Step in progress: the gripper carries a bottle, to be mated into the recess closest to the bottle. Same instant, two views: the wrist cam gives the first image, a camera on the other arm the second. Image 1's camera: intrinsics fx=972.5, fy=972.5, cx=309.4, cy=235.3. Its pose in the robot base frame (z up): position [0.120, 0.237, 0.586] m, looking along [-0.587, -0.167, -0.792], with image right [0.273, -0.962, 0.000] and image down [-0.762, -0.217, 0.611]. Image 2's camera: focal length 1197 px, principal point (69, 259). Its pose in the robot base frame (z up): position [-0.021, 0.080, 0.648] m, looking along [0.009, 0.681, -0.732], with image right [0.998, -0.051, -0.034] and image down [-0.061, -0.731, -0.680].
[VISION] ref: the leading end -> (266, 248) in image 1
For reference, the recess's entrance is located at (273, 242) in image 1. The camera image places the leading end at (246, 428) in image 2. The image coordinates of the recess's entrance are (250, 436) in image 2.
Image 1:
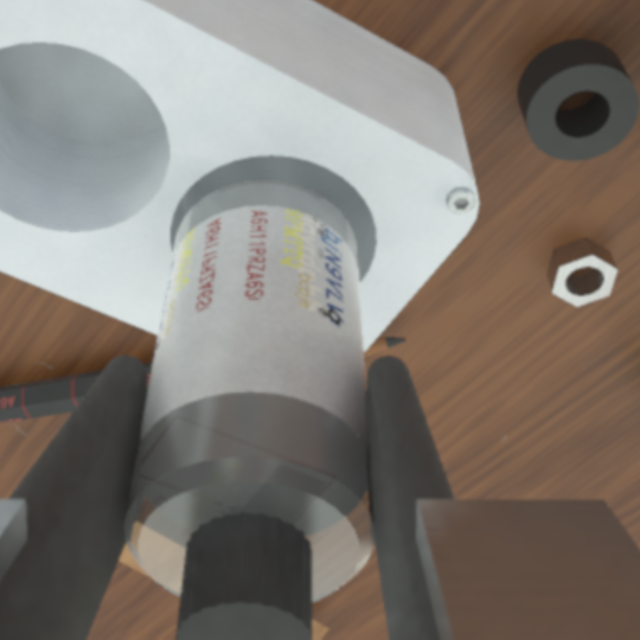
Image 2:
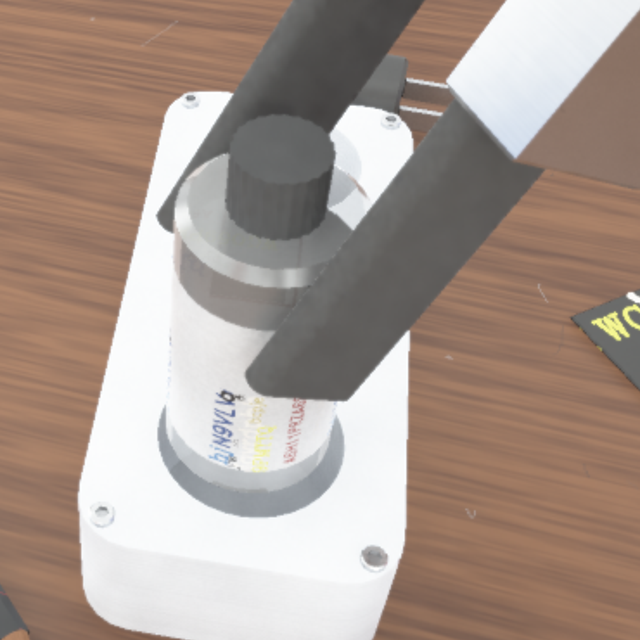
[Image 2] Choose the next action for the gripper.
It's lined up and straight, so push it straight in.
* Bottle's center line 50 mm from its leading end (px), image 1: (253, 475)
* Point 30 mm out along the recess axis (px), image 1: (267, 362)
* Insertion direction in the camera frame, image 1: [0.00, -0.61, 0.79]
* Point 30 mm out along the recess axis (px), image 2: (263, 341)
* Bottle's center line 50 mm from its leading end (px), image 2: (268, 255)
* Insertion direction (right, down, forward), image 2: [0.03, 0.68, 0.73]
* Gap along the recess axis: 0.0013 m
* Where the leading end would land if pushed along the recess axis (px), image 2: (246, 432)
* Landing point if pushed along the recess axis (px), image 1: (266, 243)
